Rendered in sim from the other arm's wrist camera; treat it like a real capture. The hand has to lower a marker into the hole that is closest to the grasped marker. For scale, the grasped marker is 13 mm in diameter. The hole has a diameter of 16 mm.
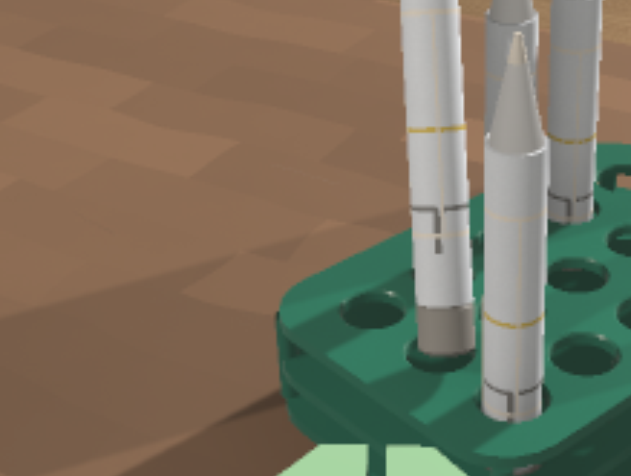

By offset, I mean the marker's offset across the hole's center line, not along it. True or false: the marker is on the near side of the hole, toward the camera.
True
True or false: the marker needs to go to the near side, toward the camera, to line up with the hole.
False
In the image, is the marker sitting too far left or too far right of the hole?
Right
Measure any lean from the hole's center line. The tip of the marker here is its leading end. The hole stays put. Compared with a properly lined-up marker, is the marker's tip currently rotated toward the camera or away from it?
The tip is rotated 23° toward the camera.
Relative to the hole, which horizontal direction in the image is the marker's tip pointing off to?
Right
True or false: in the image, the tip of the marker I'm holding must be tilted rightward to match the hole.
False
